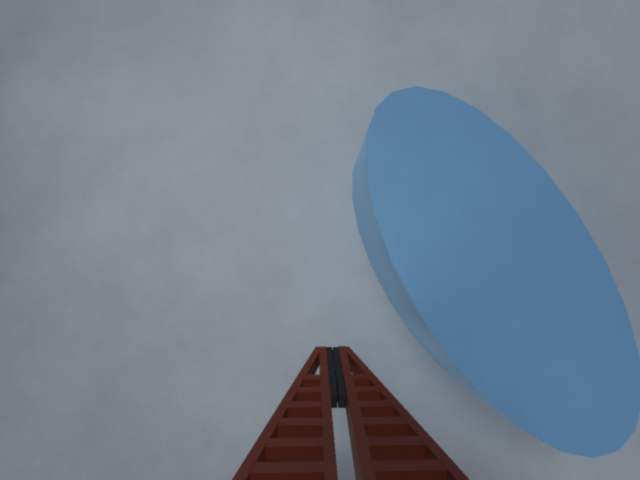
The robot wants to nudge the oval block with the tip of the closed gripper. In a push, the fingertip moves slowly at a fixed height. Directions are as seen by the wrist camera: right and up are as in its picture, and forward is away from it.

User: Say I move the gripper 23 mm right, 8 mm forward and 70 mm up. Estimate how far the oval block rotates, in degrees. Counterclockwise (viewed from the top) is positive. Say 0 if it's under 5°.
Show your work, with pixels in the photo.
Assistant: The push goes from [332, 352] to [391, 164].
In the photo, it goes mostly up.
The center of mass is at [470, 262]. Projected to the push's height, it's at [486, 261].
The push's line passes left of the center of mass.
Pushing up, left of the center of mass, turns it clockwise.
Answer: -17

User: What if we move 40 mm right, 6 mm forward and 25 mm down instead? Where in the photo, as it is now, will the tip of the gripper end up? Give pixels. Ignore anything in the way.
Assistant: [436, 414]

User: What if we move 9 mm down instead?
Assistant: [332, 377]

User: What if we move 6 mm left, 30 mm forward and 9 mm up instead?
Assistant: [315, 309]

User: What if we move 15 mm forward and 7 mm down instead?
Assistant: [330, 356]

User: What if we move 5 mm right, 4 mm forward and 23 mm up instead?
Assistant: [345, 287]
